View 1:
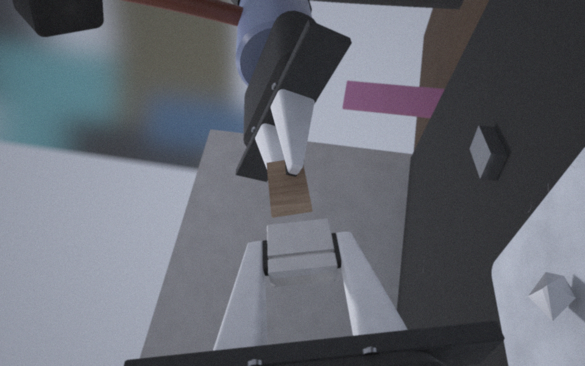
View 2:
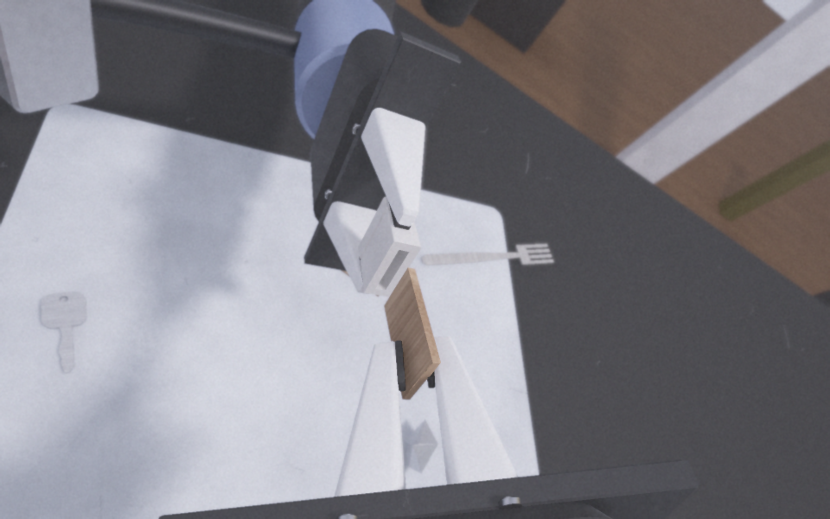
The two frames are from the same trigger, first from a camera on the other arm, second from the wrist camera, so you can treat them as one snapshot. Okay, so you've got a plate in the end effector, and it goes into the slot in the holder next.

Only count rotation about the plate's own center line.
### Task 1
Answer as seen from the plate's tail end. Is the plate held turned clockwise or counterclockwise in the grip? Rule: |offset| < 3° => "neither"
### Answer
Clockwise
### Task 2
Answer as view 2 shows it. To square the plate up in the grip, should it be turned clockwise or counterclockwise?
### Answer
Counterclockwise
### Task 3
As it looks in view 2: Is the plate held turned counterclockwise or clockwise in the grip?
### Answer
Clockwise
